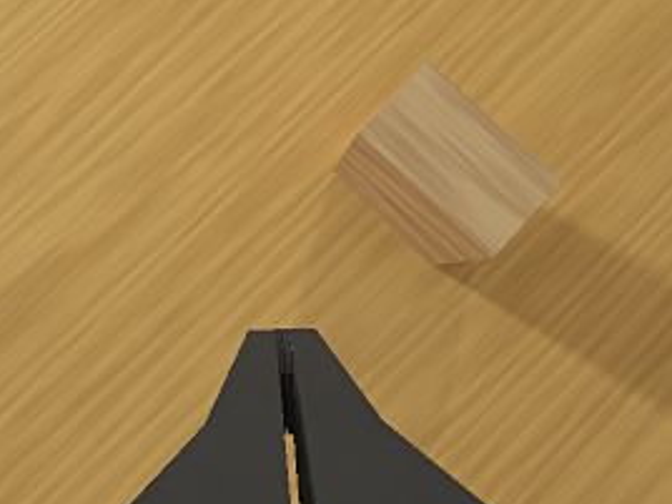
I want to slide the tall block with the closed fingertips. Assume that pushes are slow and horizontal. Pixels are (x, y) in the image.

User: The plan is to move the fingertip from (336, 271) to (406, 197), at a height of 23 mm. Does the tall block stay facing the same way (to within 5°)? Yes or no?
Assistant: Yes
